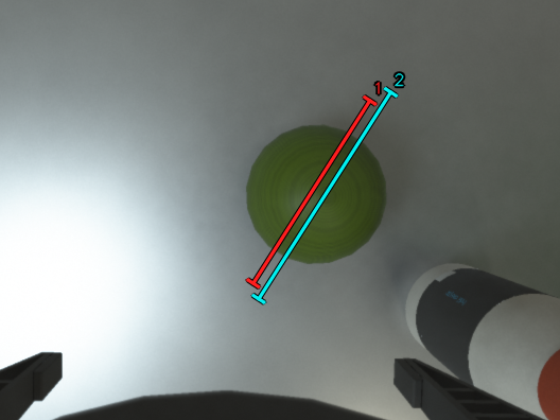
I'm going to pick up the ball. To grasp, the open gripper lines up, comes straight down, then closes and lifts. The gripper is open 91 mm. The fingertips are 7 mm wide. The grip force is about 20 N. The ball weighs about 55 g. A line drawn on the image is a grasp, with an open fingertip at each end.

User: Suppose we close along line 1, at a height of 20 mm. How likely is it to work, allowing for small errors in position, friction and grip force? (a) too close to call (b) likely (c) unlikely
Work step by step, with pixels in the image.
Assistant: Open fingertips: (253, 283) and (369, 100)
Way in: clear.
The fingers overlap it by 36 mm from their tips.
Width at the pads: 55 mm
Once gripped, the pads press on it head-on.
Weight: about 55 g
Center of mass: (315, 194), 1 mm horizontally from the middle of where it's gripped
The pads can hold that.
Answer: b
